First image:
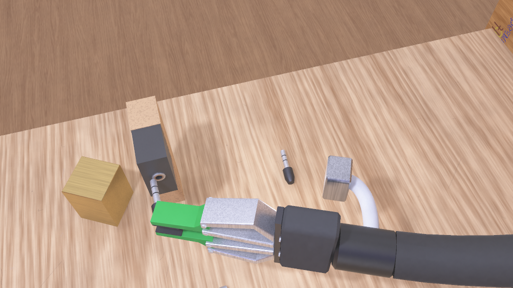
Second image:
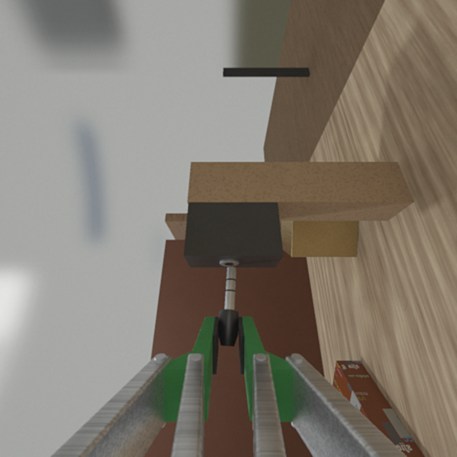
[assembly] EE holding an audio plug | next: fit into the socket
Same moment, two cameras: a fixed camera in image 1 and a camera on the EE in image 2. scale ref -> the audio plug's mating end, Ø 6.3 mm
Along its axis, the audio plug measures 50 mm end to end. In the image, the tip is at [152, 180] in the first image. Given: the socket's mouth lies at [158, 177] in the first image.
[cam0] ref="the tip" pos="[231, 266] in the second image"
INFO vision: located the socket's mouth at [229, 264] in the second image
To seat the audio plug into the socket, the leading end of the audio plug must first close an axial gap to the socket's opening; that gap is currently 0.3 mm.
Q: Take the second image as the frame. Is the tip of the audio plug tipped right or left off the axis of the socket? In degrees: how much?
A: 3° right
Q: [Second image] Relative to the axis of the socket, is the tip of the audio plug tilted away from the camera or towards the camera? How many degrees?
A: 2° away
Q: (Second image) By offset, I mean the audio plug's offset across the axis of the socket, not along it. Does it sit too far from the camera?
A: Yes.
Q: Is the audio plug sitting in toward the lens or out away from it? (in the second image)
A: out
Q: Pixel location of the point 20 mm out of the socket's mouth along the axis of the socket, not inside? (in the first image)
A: [162, 194]
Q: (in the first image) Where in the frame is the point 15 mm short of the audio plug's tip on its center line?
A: [155, 192]
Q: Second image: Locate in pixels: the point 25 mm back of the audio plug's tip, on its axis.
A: [229, 303]
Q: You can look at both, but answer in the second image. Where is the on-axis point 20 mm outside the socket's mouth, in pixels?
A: [229, 293]
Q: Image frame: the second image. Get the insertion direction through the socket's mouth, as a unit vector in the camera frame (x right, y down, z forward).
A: [0.00, -0.90, 0.43]
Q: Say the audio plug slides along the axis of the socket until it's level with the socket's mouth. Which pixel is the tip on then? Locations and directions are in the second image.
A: [231, 266]
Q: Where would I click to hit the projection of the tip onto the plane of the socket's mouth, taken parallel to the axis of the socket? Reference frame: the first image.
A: [152, 180]
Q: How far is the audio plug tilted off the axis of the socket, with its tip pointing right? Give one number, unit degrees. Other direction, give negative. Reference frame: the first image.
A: -1
